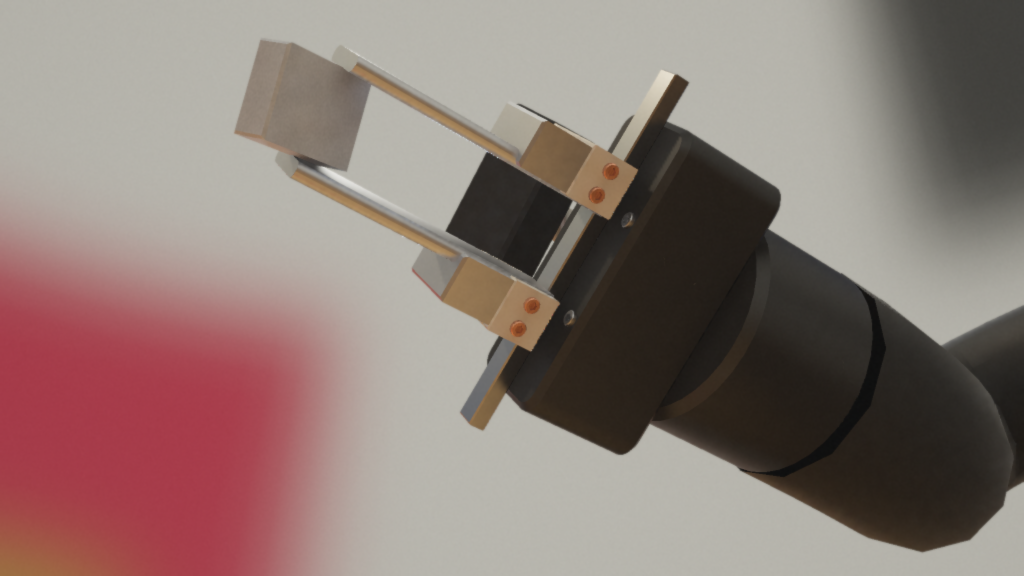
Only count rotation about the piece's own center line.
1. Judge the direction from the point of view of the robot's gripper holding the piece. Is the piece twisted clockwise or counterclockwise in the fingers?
clockwise

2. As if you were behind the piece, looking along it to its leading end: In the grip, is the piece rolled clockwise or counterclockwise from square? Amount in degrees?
17 deg clockwise

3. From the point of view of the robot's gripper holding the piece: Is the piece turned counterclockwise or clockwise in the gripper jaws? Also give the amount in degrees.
17 deg clockwise

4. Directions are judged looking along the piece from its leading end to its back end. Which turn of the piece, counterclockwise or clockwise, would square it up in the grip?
clockwise
